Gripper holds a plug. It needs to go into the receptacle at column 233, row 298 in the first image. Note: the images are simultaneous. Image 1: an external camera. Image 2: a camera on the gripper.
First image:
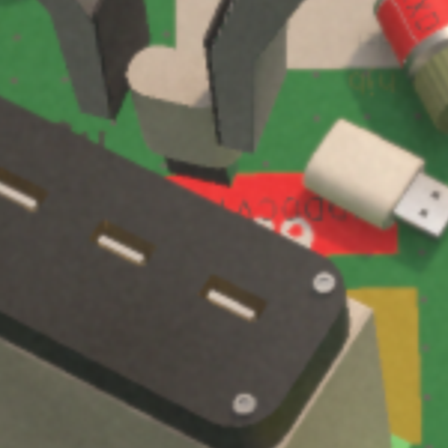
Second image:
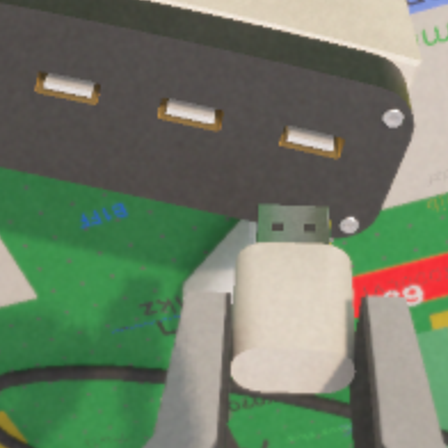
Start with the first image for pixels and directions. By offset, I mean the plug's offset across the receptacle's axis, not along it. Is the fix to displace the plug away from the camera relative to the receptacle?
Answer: No
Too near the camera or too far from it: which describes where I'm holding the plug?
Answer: Too far from it.
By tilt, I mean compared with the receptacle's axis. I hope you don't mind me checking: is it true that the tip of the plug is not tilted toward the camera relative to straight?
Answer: Yes
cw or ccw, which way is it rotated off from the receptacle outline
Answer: ccw
